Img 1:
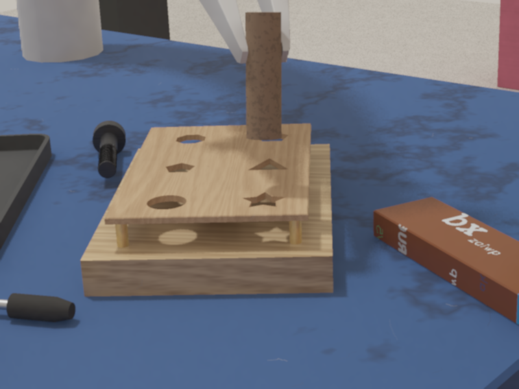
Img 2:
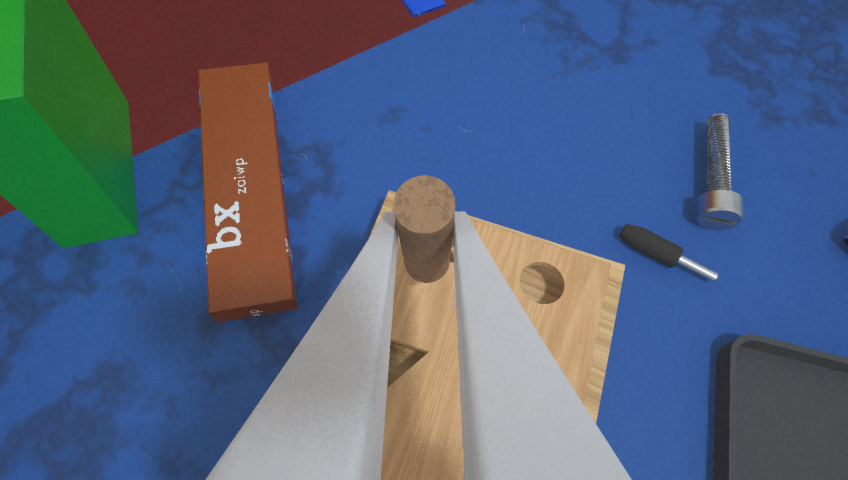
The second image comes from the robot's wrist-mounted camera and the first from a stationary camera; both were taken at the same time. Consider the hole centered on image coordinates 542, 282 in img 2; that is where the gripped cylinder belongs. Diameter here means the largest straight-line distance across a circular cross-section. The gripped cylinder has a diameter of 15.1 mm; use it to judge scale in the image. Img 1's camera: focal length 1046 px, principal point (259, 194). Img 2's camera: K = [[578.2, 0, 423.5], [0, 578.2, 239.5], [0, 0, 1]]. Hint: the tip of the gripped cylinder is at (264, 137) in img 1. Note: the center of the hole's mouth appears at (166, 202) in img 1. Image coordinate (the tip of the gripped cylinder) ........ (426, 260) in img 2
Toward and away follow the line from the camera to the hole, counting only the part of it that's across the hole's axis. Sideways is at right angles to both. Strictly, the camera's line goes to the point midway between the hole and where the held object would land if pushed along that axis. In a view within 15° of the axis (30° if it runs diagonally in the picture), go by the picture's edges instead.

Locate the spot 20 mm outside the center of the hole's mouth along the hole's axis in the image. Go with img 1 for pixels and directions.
(163, 157)

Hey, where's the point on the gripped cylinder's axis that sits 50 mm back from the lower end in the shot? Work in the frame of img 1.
(263, 19)

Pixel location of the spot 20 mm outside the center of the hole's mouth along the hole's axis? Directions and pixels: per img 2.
(556, 260)

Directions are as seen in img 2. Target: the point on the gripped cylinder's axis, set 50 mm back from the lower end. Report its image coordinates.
(424, 208)

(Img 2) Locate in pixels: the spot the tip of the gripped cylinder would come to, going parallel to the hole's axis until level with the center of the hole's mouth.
(422, 285)

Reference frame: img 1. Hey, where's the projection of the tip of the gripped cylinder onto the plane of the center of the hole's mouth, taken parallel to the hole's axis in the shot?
(266, 186)

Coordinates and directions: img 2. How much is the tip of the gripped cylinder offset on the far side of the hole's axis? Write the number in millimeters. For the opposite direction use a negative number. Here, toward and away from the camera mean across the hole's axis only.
-19.7

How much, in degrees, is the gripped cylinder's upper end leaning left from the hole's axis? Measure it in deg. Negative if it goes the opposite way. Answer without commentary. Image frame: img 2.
1

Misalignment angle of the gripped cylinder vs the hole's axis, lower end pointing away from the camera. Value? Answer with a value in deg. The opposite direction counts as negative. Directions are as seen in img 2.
10

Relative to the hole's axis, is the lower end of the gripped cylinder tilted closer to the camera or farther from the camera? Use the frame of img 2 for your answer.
Farther
